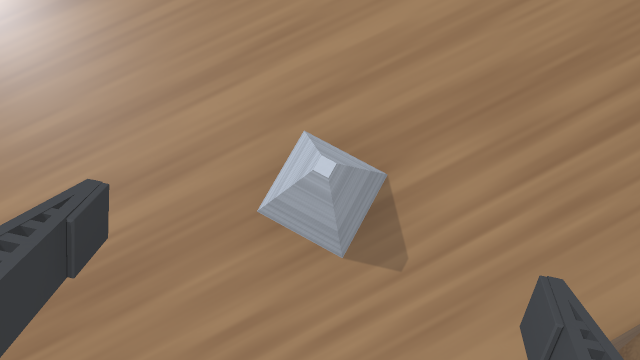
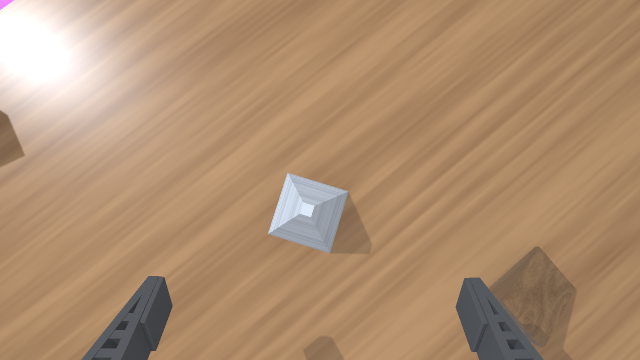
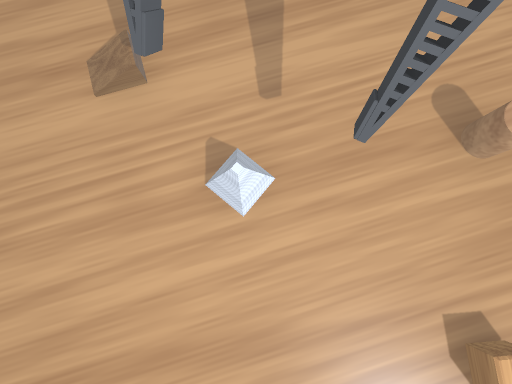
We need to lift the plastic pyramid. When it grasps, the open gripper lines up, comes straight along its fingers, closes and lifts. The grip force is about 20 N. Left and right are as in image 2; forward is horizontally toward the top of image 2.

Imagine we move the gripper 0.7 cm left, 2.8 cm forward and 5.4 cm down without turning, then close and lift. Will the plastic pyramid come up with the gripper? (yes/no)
yes
